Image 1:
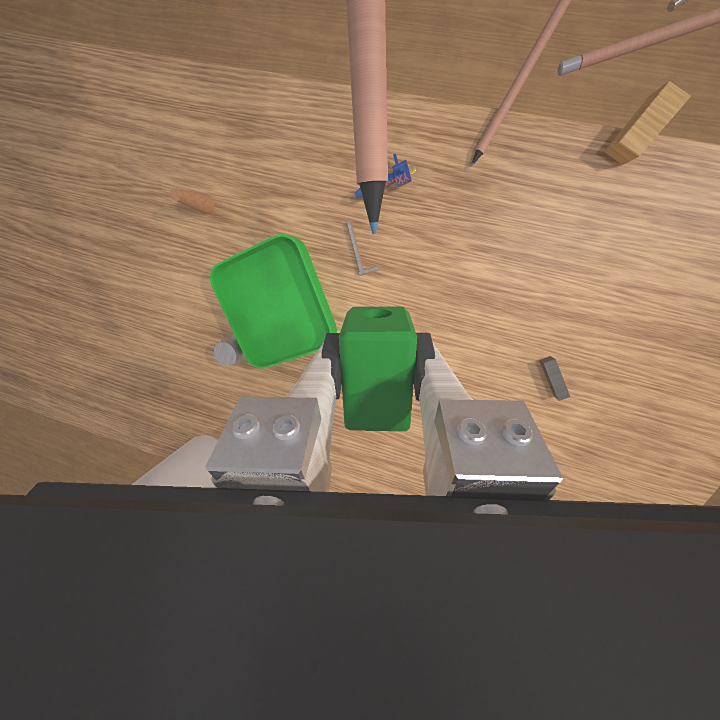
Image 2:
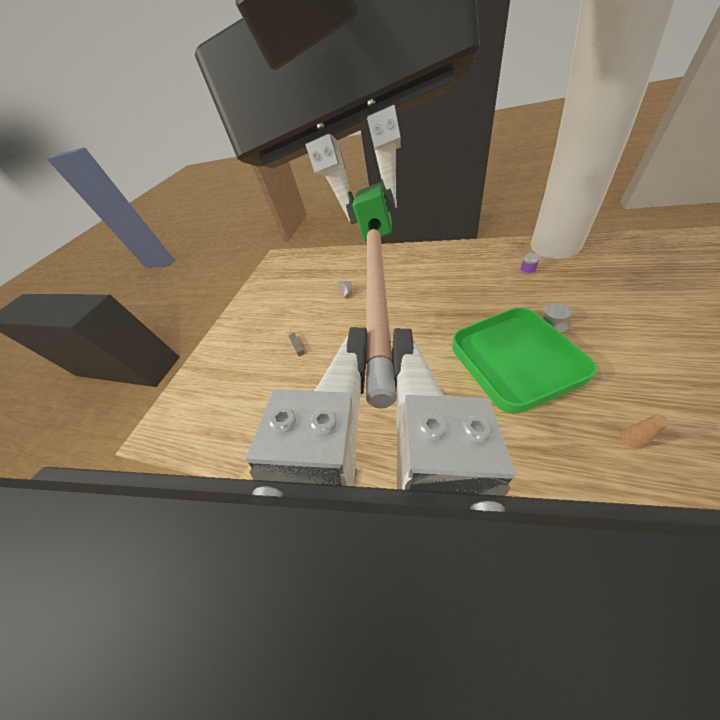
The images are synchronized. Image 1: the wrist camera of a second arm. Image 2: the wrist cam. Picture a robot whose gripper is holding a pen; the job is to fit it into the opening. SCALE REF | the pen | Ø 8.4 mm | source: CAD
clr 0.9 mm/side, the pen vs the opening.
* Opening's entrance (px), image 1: (377, 313)
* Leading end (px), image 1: (374, 234)
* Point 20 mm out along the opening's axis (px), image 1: (377, 250)
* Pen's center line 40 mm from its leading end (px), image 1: (367, 39)
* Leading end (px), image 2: (373, 229)
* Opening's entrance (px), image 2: (374, 225)
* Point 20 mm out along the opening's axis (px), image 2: (373, 234)
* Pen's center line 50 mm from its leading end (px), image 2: (374, 260)
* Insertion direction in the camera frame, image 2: [0.06, -0.67, 0.74]
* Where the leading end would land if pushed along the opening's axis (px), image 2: (374, 218)
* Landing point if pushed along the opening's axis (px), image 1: (374, 317)

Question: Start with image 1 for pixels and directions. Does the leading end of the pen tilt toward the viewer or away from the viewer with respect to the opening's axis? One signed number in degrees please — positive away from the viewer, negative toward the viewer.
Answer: -1

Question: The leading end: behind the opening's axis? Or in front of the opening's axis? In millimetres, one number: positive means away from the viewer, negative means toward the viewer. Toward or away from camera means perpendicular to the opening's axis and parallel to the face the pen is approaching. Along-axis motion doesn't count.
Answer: -4.3

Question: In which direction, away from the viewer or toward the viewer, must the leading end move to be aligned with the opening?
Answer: Away

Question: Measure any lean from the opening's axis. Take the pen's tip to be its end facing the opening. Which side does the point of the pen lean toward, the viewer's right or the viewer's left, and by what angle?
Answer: The viewer's right, 2°

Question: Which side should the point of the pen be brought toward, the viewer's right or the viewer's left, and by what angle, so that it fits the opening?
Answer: The viewer's left, 2°

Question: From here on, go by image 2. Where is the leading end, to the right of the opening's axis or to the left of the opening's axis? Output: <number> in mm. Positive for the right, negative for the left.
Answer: -0.6

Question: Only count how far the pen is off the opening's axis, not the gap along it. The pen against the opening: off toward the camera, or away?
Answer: toward the camera

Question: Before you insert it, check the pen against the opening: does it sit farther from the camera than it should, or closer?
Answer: Closer
